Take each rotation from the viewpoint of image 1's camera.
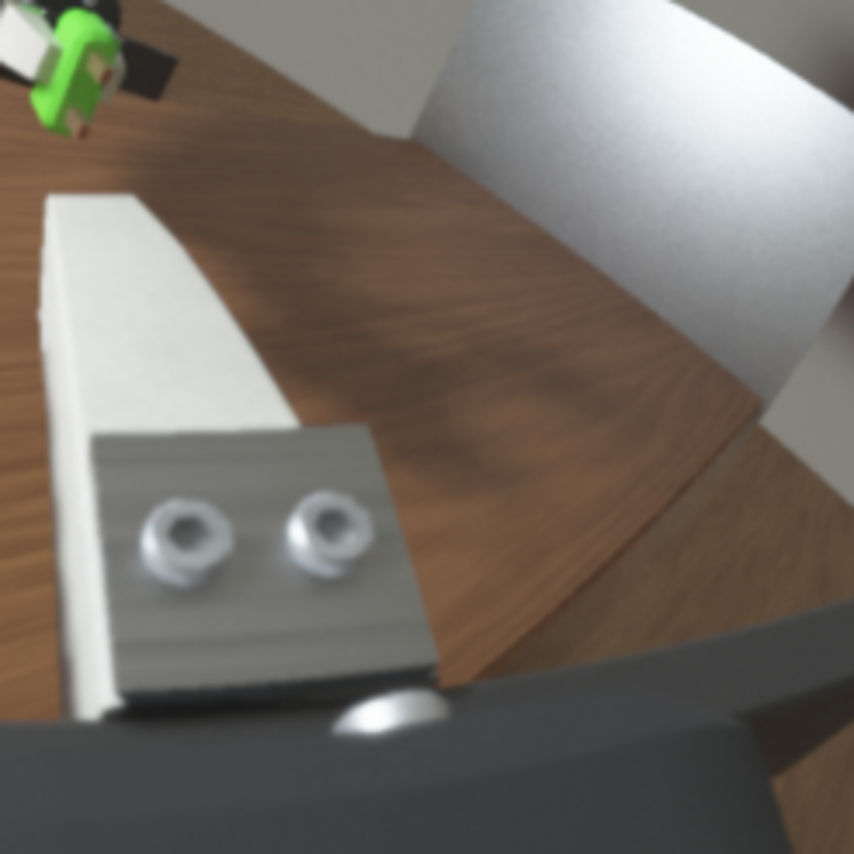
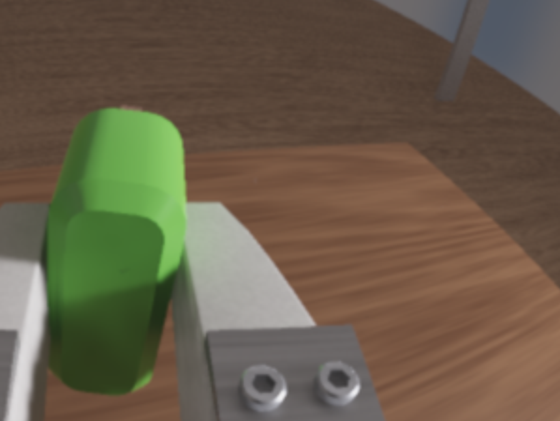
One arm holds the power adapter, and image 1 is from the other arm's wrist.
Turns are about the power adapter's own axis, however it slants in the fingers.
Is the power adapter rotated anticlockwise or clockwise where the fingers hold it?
anticlockwise
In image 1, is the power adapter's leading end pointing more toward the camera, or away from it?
toward
